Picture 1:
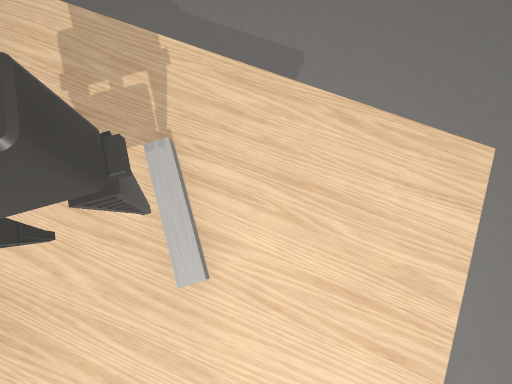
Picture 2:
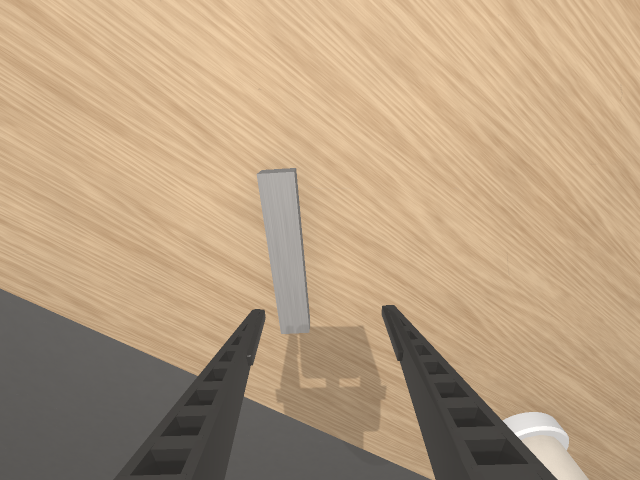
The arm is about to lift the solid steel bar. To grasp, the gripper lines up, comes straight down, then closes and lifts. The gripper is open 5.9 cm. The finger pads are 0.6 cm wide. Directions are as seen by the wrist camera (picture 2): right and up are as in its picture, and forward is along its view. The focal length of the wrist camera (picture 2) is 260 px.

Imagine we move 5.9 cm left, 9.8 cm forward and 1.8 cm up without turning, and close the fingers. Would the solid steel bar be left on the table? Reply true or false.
true
